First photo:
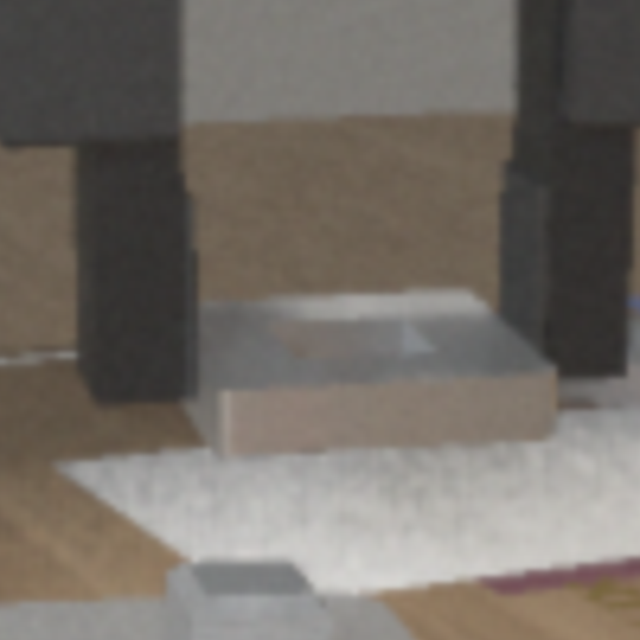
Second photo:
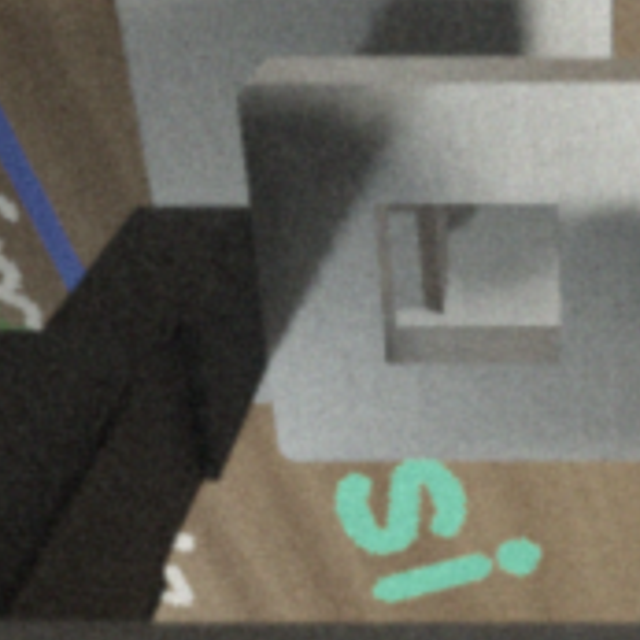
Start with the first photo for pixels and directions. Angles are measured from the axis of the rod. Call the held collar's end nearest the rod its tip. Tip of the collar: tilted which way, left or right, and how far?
2° to the right

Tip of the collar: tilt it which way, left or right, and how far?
2° to the left

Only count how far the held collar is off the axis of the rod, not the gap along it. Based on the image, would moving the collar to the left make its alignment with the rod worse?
No

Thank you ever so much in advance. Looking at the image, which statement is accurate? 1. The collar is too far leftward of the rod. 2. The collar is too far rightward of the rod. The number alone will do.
2

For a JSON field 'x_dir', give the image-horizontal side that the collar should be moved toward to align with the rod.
left

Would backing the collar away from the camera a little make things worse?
Yes

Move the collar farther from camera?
No

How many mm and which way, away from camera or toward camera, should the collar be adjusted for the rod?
12.8 mm toward the camera.
